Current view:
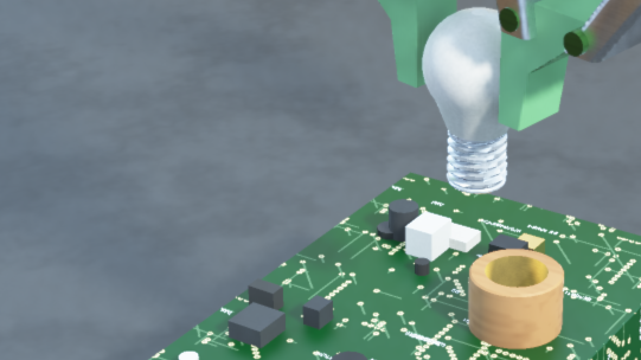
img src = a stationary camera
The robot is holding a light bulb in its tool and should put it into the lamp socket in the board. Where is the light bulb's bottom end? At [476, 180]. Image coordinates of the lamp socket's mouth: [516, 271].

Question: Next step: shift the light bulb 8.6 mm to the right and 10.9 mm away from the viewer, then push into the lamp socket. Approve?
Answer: Yes. It's already straight, so go ahead.
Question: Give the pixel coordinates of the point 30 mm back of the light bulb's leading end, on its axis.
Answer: [479, 43]
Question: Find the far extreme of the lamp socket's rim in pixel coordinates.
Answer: [516, 255]
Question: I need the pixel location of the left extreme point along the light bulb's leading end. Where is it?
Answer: [447, 180]
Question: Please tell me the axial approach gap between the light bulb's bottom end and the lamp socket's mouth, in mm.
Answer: 26.9 mm
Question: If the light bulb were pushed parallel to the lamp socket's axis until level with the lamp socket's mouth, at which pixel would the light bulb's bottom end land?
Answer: [474, 296]
